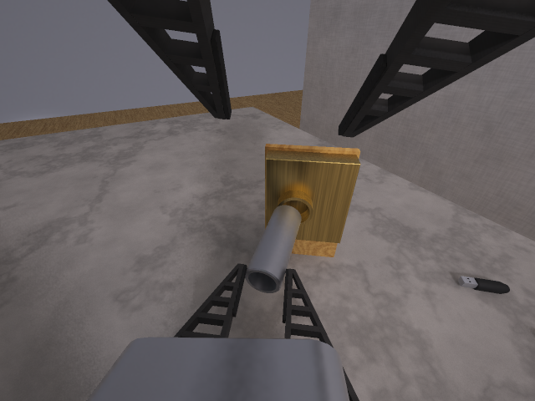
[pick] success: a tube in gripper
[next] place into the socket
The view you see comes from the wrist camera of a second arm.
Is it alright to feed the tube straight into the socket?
Not yet. Swing the tube's back end 11° to the right and 2° toward the viewer, pivoting on its tip. Move the tube 0.006 m to the right and 0.003 m toward the viewer. Then slide it straight in.

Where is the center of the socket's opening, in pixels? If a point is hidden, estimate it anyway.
(294,212)

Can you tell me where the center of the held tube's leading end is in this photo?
(287,216)

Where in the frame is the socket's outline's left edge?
(279,211)

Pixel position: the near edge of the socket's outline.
(295,200)

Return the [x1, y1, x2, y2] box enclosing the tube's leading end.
[273, 205, 301, 227]

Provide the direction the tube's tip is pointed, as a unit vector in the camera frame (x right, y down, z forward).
[0.31, -0.58, 0.76]

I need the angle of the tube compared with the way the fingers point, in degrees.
11°

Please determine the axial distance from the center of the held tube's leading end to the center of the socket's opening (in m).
0.003 m

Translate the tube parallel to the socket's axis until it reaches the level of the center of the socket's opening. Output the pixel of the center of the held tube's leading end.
(287,214)
